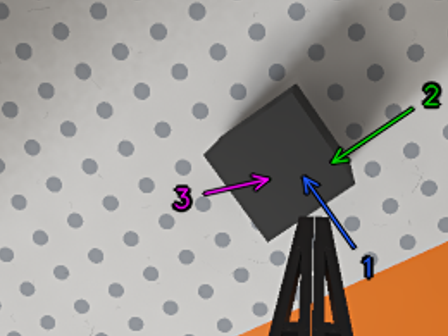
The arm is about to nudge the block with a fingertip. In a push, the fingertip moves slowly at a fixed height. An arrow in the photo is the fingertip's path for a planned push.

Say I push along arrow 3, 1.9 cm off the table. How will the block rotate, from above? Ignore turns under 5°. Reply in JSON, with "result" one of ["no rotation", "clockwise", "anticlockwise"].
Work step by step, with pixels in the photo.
The push goes from (205, 193) to (267, 179).
In the photo, it goes mostly right.
The center of mass is at (282, 157).
The push's line passes below the center of mass.
Pushing right, below the center of mass, turns it counterclockwise.
Answer: {"result": "anticlockwise"}
